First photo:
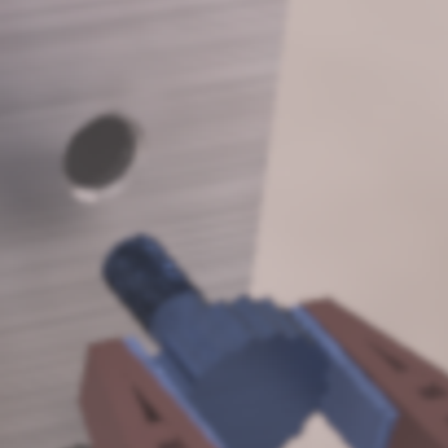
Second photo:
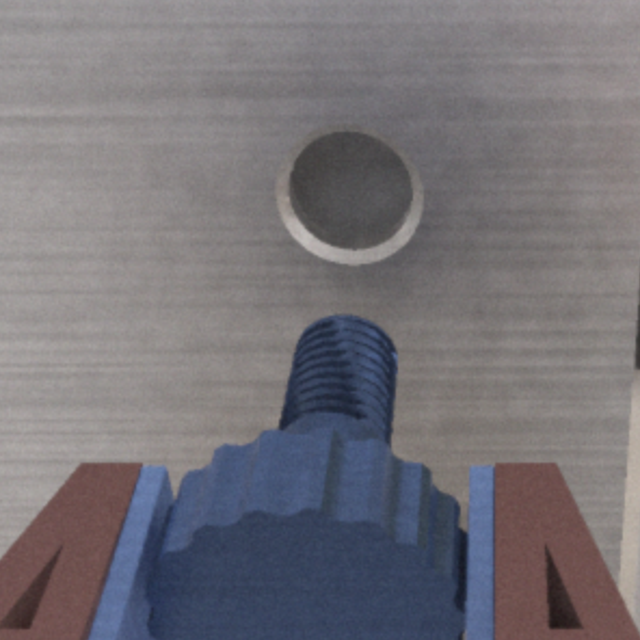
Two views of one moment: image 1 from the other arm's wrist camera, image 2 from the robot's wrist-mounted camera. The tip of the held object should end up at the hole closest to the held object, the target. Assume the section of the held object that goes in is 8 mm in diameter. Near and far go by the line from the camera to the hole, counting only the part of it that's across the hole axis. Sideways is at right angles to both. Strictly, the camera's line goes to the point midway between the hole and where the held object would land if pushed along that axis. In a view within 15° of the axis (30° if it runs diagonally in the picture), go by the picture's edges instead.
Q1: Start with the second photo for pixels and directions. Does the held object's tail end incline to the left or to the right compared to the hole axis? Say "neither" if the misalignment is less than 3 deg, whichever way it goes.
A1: neither
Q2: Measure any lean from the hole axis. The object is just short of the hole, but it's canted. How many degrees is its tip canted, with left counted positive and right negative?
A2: +2°
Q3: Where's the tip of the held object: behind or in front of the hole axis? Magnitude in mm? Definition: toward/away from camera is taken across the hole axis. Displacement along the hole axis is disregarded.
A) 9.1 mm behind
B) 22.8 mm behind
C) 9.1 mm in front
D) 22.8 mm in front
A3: A
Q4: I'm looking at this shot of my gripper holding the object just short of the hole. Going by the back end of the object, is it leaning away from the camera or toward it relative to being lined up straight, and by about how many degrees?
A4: Away from the camera, 8°
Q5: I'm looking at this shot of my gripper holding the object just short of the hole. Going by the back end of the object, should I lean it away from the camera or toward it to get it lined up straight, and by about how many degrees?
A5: Toward the camera, 8°
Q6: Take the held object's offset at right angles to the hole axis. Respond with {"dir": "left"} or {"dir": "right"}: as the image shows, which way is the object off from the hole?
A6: {"dir": "right"}
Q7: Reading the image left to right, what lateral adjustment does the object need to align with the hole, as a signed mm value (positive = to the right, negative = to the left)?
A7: -2.3 mm
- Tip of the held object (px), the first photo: (129, 260)
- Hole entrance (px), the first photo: (103, 157)
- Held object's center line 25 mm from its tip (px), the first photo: (240, 392)
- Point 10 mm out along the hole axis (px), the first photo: (147, 194)
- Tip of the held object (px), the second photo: (346, 355)
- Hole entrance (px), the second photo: (349, 196)
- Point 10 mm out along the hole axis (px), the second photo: (336, 249)
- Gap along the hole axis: 8.0 mm
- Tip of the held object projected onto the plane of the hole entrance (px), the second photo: (355, 308)
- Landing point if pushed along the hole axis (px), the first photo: (96, 229)
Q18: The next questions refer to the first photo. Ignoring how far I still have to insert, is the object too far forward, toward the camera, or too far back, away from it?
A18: It's too far back.
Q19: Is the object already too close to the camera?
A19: No
